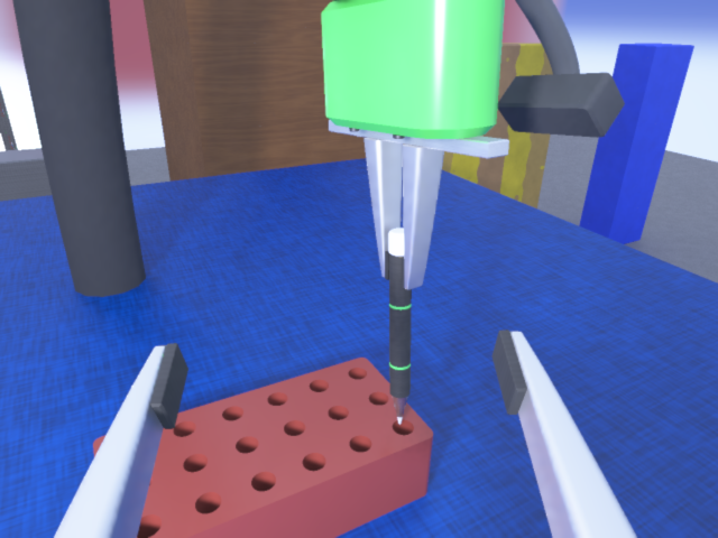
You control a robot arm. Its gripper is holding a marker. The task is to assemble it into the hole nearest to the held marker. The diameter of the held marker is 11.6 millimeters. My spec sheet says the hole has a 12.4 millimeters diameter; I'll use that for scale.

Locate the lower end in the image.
(399, 423)
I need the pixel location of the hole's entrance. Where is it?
(403, 427)
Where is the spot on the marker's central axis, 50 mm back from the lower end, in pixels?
(400, 348)
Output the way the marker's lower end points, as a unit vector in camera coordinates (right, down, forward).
[0.03, 0.93, 0.37]
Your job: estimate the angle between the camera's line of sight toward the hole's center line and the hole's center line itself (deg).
47°
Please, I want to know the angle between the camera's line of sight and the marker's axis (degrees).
51°
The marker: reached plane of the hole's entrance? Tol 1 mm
yes
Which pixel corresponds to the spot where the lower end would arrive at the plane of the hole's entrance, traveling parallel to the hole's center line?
(399, 423)
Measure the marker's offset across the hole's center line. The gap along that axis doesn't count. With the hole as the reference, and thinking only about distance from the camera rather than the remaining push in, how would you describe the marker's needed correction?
Closer to the camera
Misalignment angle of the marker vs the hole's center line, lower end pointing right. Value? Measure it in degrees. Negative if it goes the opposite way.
+3
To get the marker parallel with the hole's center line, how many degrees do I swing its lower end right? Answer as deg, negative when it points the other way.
-3
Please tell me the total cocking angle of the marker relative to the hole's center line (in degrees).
5°
